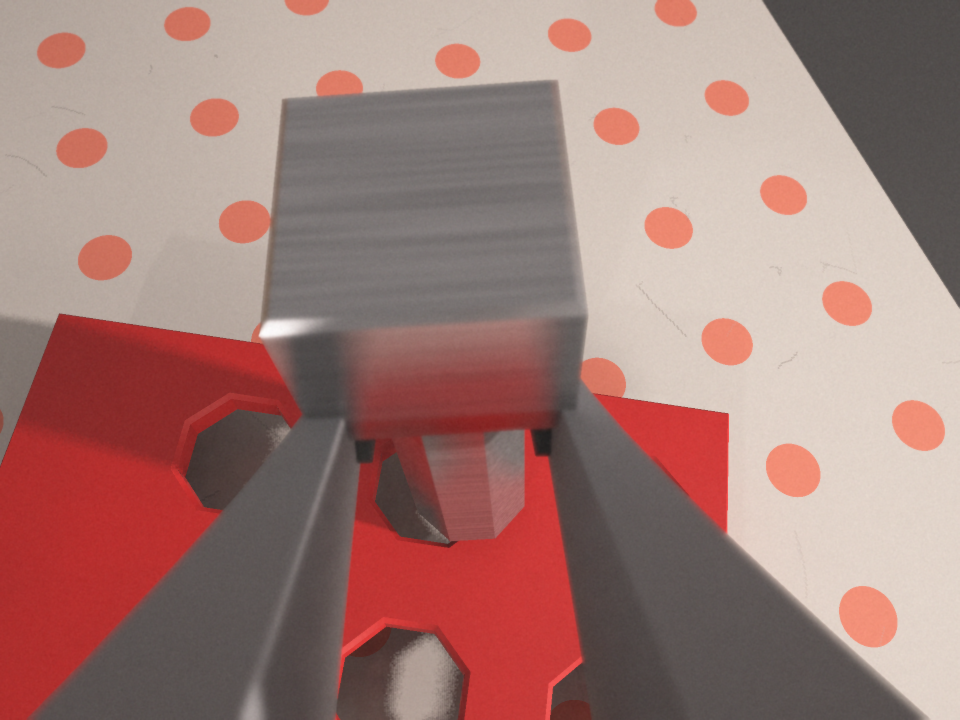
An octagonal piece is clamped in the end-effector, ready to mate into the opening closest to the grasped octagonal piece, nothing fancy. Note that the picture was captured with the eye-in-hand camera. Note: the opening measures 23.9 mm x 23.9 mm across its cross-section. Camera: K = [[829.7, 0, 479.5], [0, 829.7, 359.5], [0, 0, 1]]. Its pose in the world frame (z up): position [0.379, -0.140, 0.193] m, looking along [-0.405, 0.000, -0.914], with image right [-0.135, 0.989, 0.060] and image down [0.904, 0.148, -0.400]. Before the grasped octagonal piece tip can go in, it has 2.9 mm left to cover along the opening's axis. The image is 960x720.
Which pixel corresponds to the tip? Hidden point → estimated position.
(470, 490)
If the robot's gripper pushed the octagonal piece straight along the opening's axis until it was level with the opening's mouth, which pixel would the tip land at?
(470, 493)
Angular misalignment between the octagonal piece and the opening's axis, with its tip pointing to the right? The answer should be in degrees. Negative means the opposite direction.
6
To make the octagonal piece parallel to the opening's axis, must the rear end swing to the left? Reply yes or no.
no
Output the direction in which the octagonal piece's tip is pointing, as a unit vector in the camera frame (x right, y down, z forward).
[0.05, 0.48, 0.87]
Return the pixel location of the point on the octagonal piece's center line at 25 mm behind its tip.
(462, 442)
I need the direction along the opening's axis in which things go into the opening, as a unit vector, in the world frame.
[0.00, 0.00, -1.00]
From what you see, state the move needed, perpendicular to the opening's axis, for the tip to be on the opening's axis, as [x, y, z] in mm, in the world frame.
[-1.2, -8.0, 0.0]
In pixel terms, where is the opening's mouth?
(433, 482)
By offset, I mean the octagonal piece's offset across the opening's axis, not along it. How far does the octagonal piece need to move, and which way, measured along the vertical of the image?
2 mm toward the top
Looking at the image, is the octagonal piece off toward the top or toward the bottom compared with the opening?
It's off toward the bottom of the image.
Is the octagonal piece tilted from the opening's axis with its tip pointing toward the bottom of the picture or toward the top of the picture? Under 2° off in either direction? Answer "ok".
down
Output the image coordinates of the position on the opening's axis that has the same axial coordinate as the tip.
(433, 478)
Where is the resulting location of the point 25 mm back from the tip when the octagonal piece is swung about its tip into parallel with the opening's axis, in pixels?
(477, 454)
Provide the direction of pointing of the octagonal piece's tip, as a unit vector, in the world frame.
[0.08, 0.12, -0.99]
